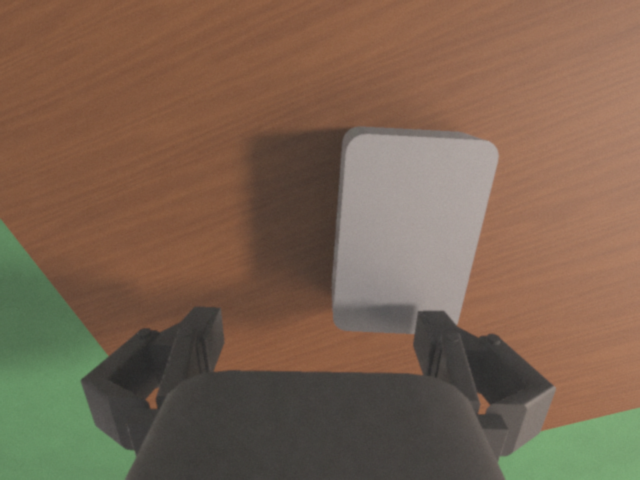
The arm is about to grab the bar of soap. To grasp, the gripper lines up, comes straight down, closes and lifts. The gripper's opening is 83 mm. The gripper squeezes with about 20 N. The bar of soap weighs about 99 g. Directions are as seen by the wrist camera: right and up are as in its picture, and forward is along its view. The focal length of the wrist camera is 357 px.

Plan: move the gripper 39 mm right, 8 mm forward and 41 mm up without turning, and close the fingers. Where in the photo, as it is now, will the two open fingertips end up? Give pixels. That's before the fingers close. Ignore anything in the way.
(313, 230) and (495, 233)

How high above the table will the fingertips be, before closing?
8 mm

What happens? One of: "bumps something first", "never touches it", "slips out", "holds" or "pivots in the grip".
holds

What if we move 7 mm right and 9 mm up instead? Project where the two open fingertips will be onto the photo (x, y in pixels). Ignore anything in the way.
(240, 303) and (432, 306)

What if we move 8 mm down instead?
(223, 344) and (414, 347)
